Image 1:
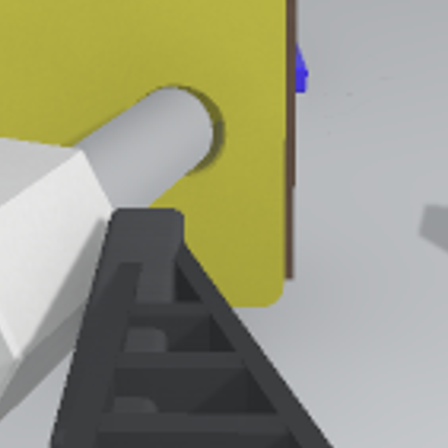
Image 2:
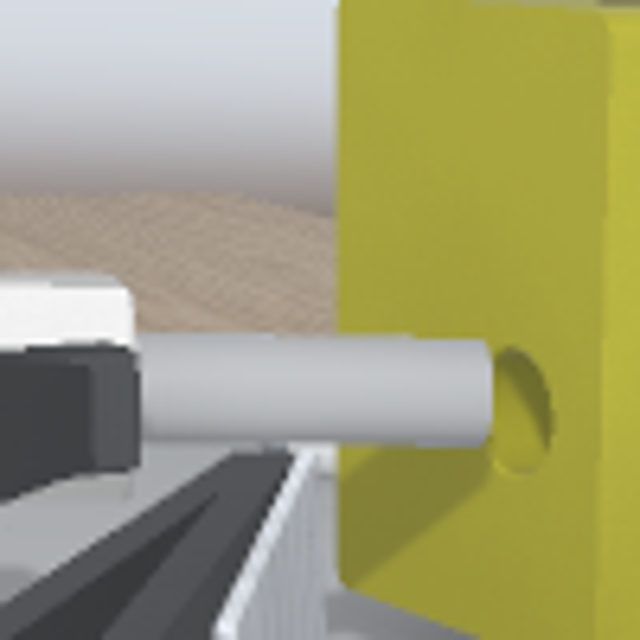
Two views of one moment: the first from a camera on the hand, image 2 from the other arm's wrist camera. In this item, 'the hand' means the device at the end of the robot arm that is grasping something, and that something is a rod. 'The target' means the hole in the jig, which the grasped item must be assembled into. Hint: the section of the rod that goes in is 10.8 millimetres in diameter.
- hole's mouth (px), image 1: [175, 133]
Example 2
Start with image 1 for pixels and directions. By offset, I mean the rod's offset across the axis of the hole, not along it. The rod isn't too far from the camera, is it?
No, it isn't.
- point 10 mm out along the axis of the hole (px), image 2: [431, 421]
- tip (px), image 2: [479, 393]
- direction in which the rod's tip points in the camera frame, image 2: [0.94, -0.02, 0.34]
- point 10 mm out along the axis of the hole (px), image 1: [169, 163]
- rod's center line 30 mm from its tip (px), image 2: [179, 388]
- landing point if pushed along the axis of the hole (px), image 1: [176, 116]
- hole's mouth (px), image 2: [513, 413]
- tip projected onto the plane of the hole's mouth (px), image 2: [514, 389]
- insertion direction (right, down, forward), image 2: [0.77, -0.13, 0.62]
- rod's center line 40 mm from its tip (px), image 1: [11, 252]
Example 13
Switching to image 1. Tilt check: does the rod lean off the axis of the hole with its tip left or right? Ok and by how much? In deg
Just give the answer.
right, 20°
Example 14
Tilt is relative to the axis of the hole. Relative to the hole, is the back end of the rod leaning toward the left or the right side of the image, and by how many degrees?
Toward the left side, 20 degrees
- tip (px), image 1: [174, 128]
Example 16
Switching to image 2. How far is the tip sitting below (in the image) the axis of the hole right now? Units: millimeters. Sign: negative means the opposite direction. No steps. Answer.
-2
